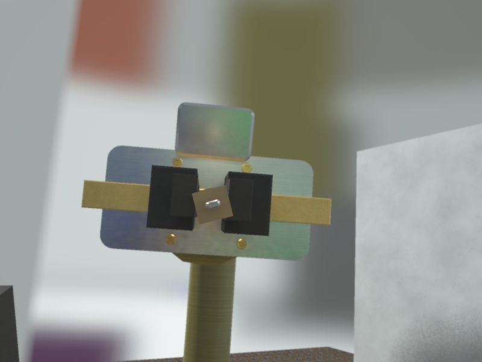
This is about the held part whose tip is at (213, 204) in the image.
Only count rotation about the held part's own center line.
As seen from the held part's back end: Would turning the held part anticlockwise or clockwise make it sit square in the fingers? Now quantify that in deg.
18 degrees anticlockwise
